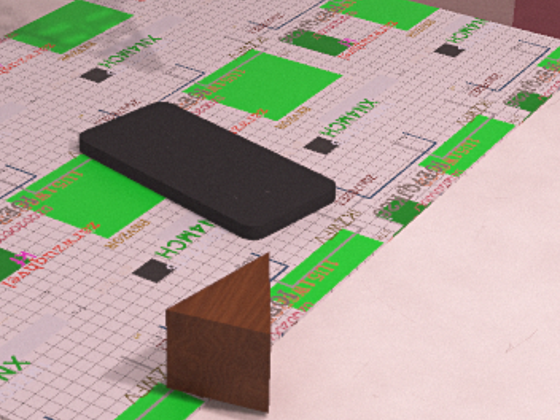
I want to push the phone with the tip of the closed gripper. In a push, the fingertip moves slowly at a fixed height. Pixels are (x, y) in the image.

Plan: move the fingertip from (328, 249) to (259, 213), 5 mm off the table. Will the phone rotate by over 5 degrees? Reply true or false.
false
